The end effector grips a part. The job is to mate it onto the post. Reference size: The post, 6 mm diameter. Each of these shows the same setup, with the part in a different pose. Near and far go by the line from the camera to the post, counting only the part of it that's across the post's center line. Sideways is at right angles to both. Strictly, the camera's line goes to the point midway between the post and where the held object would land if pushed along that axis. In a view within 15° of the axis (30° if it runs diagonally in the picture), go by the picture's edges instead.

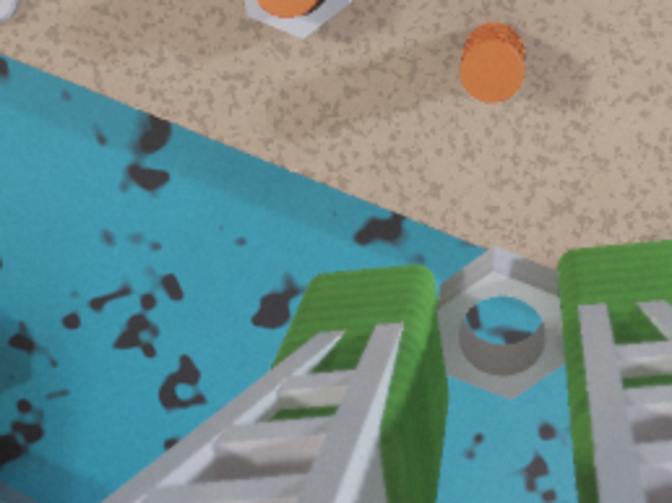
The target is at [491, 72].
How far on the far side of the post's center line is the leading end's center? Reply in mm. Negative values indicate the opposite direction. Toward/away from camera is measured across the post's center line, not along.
+17.1

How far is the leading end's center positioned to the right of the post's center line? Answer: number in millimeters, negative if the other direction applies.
+2.3

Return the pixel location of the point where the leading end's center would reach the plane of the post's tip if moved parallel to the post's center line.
[505, 255]

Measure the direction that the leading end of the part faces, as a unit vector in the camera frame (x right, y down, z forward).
[0.02, -0.23, 0.97]

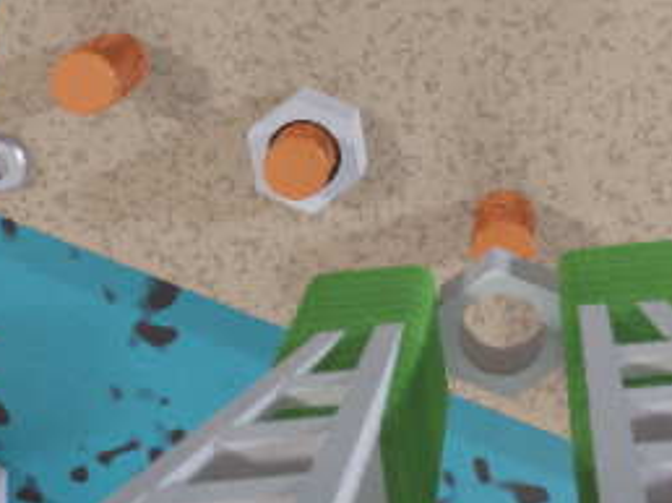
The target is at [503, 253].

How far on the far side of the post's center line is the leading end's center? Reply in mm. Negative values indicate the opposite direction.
+1.7

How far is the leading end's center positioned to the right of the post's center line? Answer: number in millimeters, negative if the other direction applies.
+0.2

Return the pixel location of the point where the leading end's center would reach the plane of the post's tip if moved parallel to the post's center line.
[504, 271]

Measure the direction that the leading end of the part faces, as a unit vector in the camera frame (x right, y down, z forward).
[0.01, -0.18, 0.98]

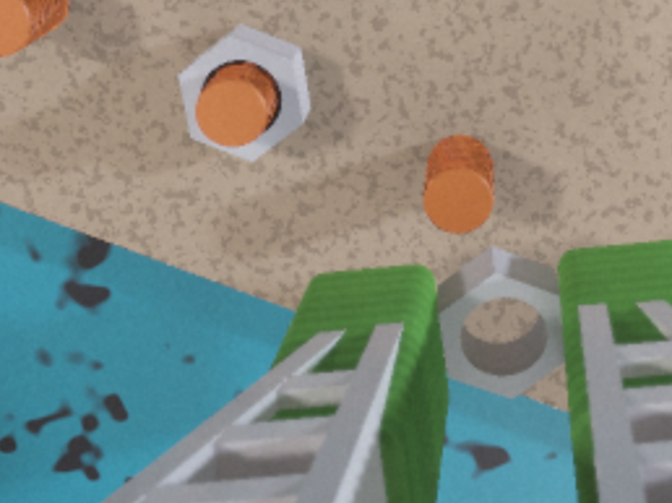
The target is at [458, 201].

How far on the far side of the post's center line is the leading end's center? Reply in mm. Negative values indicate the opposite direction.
+8.3

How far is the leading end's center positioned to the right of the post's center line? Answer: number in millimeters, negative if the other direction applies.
+3.4

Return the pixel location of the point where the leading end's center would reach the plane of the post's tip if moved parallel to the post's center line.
[499, 295]

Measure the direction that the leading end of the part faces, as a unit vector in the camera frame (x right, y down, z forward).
[-0.07, -0.26, 0.96]

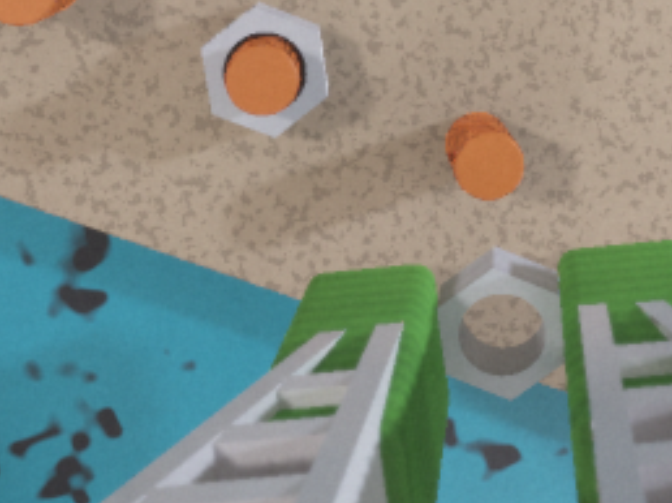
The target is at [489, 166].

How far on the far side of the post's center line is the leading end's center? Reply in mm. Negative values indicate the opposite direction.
+10.9

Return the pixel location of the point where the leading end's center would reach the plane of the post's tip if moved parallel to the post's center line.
[500, 301]

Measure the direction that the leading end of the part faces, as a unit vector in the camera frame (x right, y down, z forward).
[0.01, -0.18, 0.98]

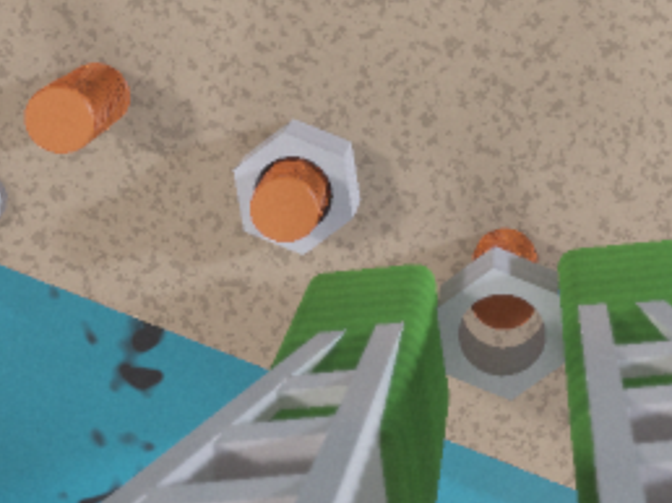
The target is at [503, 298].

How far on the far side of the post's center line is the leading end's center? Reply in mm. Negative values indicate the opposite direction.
0.0

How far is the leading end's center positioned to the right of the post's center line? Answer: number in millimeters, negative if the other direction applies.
0.0

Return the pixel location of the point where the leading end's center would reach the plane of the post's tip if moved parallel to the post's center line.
[503, 298]

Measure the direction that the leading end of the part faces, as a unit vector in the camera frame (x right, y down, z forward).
[0.01, -0.18, 0.98]

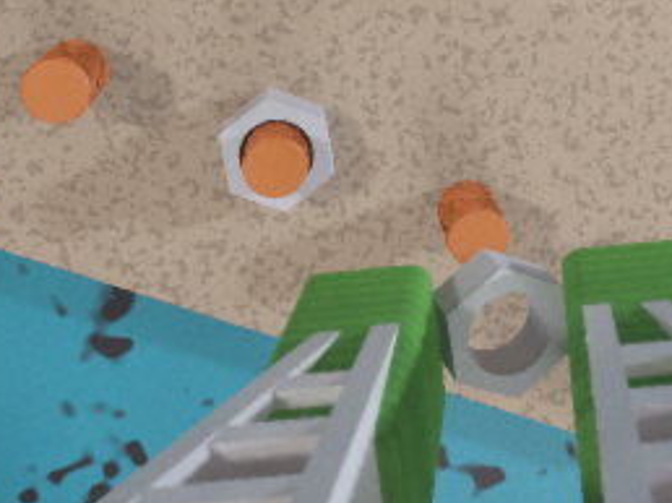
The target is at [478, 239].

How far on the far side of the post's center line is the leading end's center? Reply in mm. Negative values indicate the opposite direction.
+1.2

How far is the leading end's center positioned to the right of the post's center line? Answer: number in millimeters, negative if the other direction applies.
-1.2

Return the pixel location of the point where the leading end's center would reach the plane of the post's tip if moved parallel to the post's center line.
[470, 255]

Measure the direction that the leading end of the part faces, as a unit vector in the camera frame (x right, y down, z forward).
[-0.32, -0.15, 0.93]

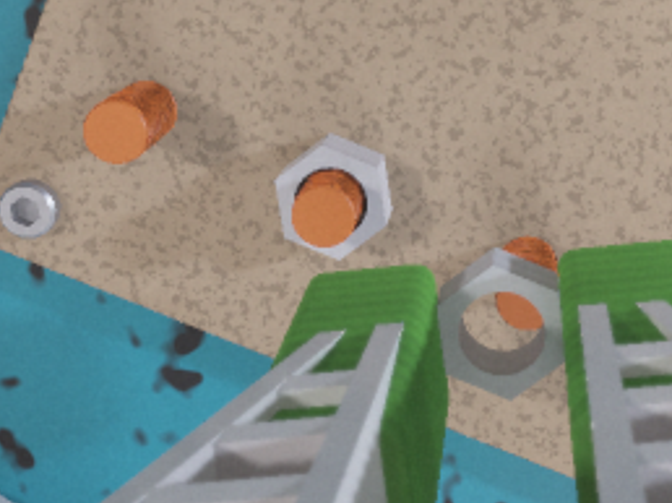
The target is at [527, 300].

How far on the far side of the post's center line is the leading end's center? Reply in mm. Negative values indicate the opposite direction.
-2.5

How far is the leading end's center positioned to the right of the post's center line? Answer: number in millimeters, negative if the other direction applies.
-2.1

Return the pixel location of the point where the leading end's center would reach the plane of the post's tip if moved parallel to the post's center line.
[505, 273]

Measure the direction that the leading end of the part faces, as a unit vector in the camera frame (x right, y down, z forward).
[0.02, -0.12, 0.99]
